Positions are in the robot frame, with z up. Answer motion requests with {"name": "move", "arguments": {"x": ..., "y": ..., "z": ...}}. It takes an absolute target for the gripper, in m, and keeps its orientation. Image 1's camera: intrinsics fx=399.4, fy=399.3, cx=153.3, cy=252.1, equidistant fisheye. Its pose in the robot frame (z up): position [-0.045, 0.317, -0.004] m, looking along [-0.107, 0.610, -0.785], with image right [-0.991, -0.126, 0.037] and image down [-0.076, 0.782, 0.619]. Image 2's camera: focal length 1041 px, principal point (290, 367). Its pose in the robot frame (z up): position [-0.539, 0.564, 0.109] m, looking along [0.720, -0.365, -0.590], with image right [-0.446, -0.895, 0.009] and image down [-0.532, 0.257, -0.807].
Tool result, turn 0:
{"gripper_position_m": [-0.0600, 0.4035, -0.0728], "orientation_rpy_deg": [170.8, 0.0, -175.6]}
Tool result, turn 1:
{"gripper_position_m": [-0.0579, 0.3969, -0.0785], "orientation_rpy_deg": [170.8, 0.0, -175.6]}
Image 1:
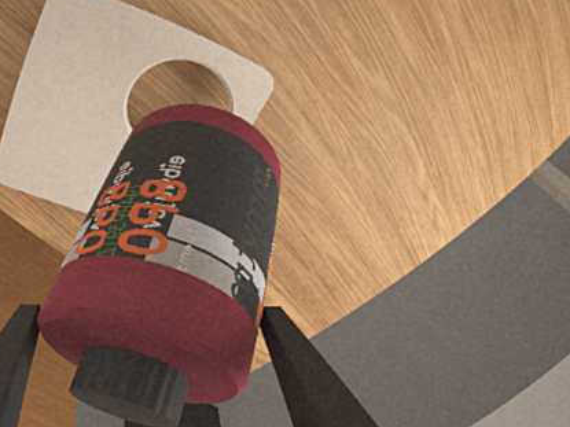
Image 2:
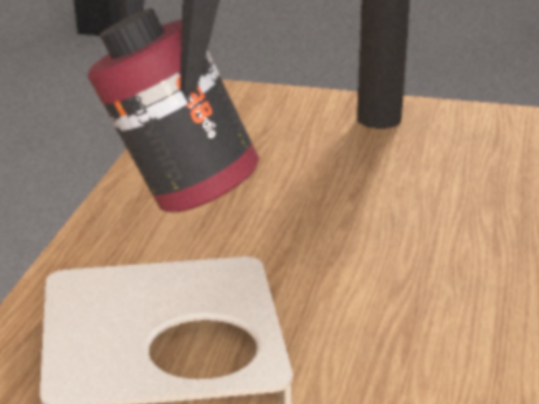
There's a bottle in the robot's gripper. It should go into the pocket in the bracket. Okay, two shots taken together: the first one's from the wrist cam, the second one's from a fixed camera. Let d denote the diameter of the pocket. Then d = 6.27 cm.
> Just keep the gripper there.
{"name": "move", "arguments": {"x": -0.0579, "y": 0.3969, "z": -0.0785}}

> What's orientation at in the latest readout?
[170.8, 0.0, -175.6]

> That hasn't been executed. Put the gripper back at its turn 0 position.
{"name": "move", "arguments": {"x": -0.0600, "y": 0.4035, "z": -0.0728}}
